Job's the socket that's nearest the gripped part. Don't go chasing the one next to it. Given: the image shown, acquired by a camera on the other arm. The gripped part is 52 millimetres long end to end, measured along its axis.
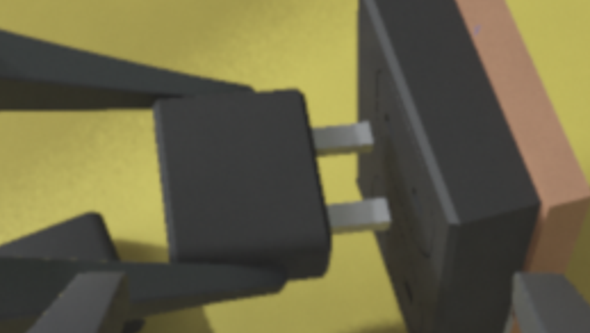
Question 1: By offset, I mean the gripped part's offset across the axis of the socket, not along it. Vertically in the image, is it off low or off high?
Low
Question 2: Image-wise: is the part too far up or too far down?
Too far down
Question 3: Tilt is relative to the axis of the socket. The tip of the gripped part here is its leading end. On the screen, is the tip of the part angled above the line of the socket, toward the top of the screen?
No
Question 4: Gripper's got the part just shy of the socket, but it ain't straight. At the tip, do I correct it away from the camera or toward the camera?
Toward
